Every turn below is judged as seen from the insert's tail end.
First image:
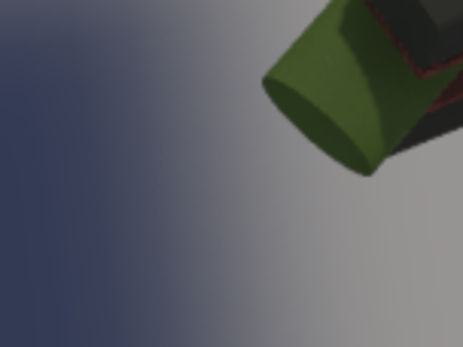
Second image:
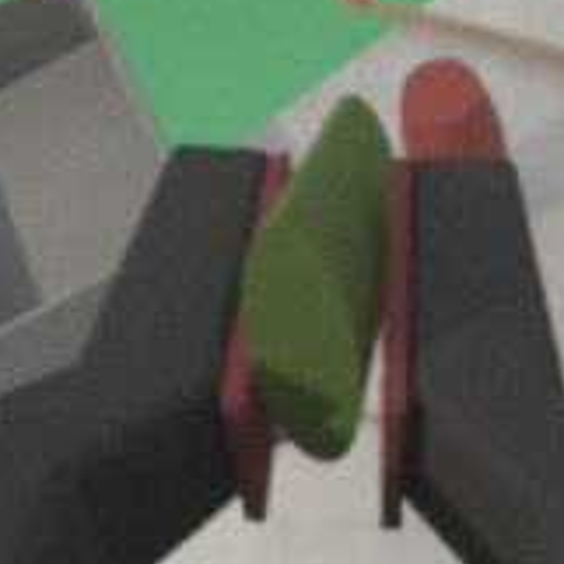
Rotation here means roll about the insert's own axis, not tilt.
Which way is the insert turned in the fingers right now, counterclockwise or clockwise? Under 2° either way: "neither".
Counterclockwise

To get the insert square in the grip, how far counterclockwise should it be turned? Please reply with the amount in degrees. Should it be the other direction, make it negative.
-11

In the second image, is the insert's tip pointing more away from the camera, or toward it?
Away

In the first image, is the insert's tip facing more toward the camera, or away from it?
Toward
